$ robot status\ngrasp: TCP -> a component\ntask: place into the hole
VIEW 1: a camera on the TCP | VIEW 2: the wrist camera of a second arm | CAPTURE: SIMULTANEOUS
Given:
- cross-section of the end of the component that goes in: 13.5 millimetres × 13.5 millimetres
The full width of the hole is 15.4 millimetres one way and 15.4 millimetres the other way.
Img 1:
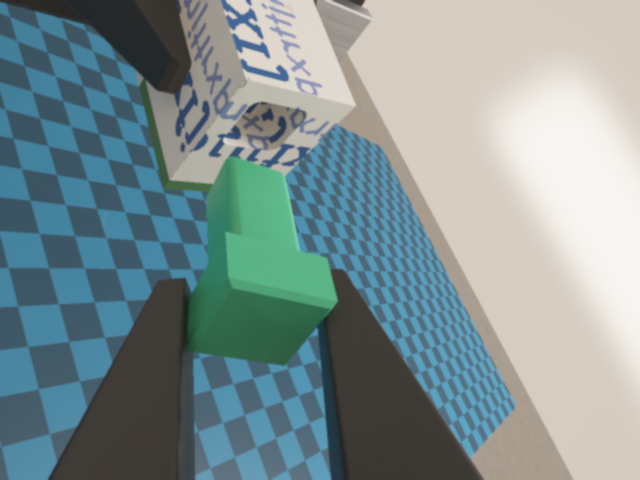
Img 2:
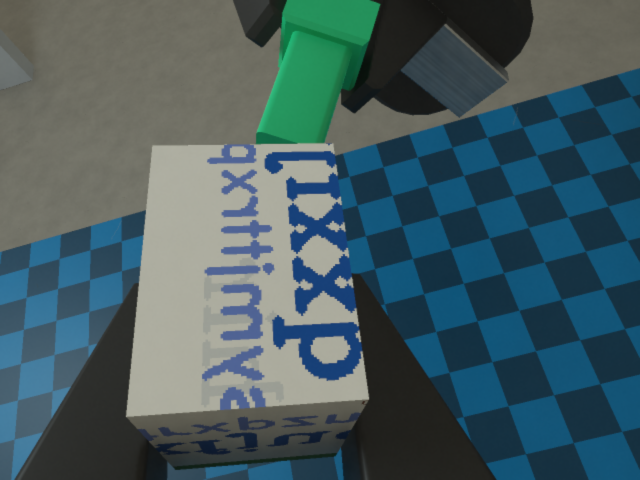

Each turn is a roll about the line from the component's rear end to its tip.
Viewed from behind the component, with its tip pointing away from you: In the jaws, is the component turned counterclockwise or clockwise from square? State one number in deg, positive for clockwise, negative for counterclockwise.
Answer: +26
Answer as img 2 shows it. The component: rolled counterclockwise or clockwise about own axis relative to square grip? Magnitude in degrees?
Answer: counterclockwise, 26°
